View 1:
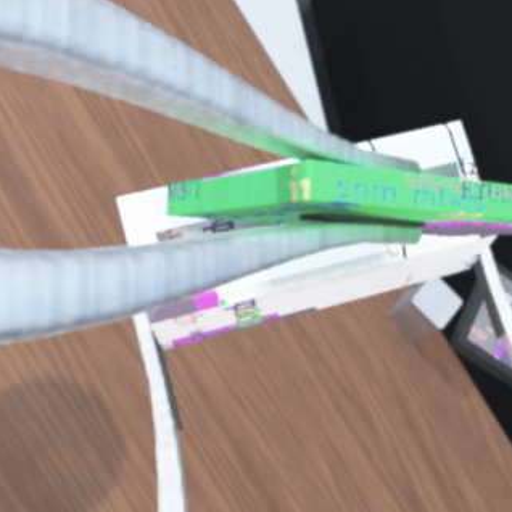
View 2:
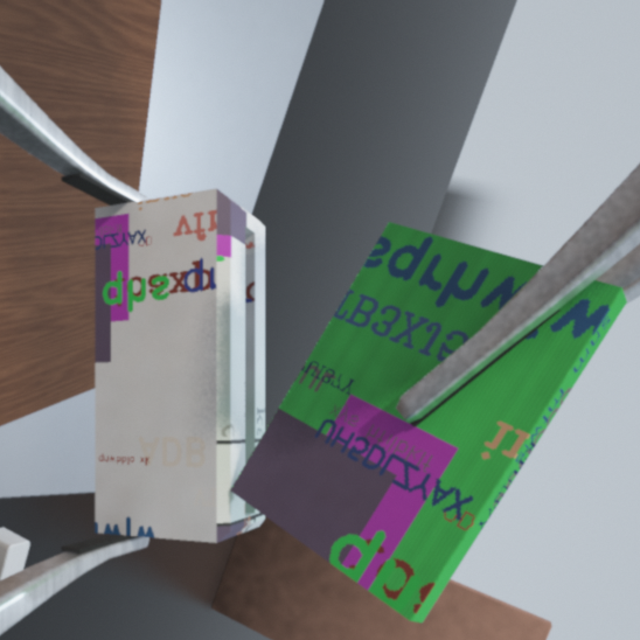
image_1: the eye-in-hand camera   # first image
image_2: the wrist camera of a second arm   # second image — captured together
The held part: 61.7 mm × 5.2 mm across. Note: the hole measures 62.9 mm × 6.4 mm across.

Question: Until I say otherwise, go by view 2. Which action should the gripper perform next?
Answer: Tilt the held part's tail end 23.4° up in the image and 22.9° farther from the camera, pivoting on its leading end. Roll it 13.0° counterclockwise, as seen from its tail end. Move the held part 1.4 mm down in the image and 5.7 mm farther from the camera. Then push it straight in.
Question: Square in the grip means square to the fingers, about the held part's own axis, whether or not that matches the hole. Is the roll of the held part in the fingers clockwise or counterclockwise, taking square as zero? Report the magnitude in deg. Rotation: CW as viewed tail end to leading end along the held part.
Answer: clockwise, 2.3°
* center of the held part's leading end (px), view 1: (323, 213)
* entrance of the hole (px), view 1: (315, 209)
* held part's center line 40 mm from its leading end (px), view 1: (465, 200)
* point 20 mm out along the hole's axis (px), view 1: (321, 176)
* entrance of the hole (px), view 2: (250, 372)
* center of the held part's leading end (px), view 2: (313, 363)
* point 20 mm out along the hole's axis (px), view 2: (341, 368)
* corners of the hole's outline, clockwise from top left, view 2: (245, 225), (255, 232), (255, 513), (245, 516)
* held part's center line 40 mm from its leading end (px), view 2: (495, 452)
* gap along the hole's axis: 15.5 mm
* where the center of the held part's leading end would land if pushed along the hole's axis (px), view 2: (241, 366)
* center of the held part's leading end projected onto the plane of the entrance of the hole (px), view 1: (319, 236)
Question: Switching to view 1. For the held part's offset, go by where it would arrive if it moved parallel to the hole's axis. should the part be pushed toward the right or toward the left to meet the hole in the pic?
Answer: toward the left
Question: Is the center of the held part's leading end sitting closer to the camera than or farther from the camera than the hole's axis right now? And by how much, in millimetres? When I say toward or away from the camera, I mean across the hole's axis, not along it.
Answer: closer, 5.6 mm
